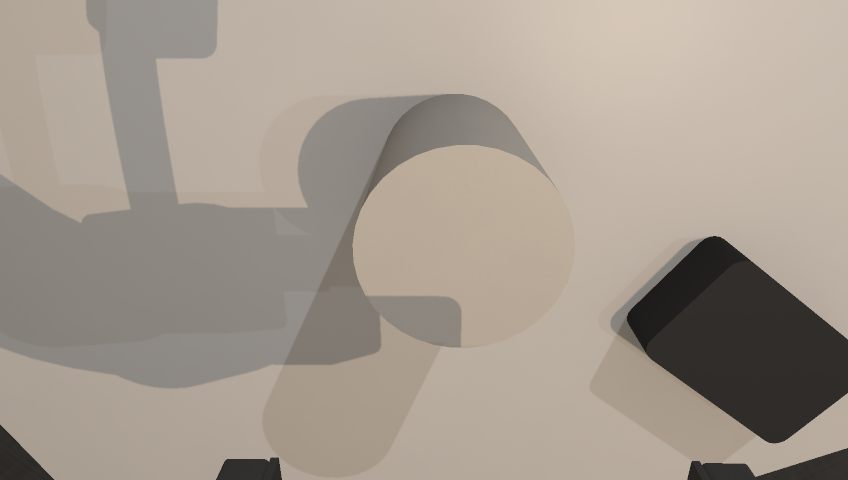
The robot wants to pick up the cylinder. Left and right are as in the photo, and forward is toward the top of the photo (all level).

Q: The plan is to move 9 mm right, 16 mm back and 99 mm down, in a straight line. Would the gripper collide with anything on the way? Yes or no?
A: No

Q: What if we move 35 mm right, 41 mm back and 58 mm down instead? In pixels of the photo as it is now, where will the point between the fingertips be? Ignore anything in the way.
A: (568, 434)

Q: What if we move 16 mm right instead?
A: (556, 476)

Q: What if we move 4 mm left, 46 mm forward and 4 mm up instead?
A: (474, 294)
